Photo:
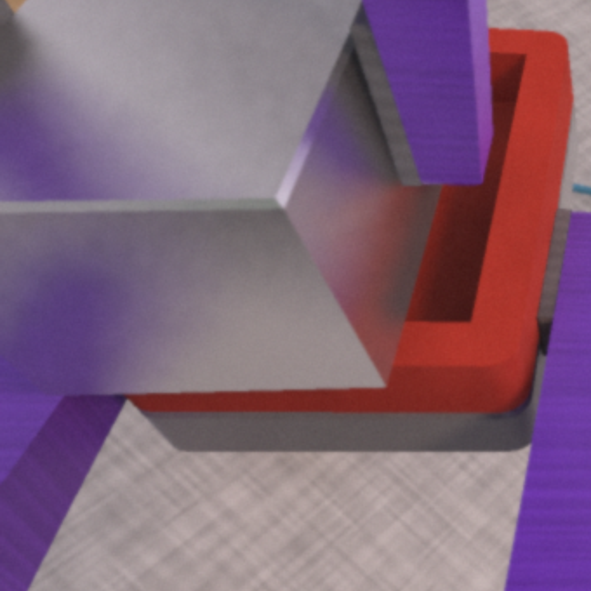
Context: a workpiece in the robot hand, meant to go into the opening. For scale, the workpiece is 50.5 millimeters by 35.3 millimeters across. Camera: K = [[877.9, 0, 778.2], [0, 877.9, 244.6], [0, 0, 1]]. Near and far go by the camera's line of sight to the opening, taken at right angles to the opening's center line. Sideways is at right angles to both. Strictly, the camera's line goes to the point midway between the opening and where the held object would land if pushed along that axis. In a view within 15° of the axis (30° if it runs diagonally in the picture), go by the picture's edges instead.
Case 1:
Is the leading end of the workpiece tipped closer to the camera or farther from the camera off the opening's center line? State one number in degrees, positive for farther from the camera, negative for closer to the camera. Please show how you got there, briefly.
Leading end at (293, 222)
20 mm back along its center line: (222, 99)
If it were straight, that would be at (233, 102)
The difference has a component of 6.2 px farther from the camera
At about 5.87 px/mm, that's 6.2 / 5.87 = 1.1 mm
Its back end leans asin(1.1 / 20) = 3° that way, so its leading end points closer to the camera
Answer: -3
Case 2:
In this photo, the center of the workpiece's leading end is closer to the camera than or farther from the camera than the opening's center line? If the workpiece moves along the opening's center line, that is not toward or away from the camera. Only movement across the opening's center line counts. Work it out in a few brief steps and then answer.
Leading end at (293, 222), opening at (367, 166)
Gap along the axis ≈ 1.8 mm
Pushed straight in, it lands at (297, 231)
Its miss has a component of 40.8 px closer to the camera
Scale that way ≈ 5.37 px/mm
Offset = 40.8 / 5.37 = 7.6 mm
Answer: closer
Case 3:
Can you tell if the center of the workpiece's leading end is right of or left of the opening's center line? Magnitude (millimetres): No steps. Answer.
left, 10.9 mm
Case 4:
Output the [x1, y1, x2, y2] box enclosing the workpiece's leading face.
[59, 95, 464, 393]
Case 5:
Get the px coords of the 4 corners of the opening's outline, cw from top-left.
(285, 42), (526, 53), (471, 322), (151, 317)
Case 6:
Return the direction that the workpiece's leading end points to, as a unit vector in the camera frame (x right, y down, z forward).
[-0.03, 0.65, 0.76]
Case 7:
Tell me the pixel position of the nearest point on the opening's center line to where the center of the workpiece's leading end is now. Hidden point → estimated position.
(363, 156)
